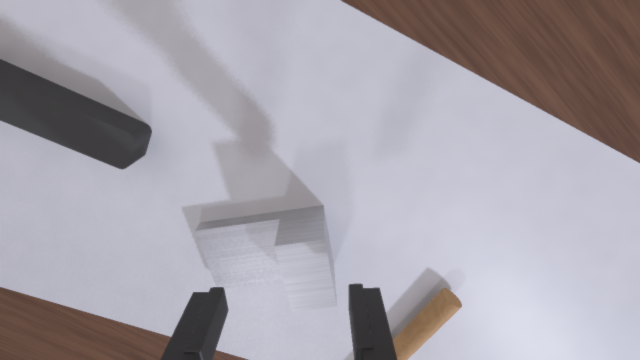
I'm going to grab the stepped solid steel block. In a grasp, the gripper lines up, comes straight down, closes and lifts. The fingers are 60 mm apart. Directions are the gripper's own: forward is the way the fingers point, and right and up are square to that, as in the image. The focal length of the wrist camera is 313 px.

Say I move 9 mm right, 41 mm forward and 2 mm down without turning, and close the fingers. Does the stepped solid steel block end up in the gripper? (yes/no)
yes

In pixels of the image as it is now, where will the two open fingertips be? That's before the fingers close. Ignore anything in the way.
[260, 250] and [357, 247]

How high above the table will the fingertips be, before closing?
12 mm

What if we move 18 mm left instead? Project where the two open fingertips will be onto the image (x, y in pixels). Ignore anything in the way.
[191, 299] and [312, 296]

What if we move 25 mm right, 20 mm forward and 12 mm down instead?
[282, 285] and [388, 282]

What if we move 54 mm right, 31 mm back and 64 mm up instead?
[341, 218] and [529, 213]

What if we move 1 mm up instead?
[227, 296] and [349, 293]
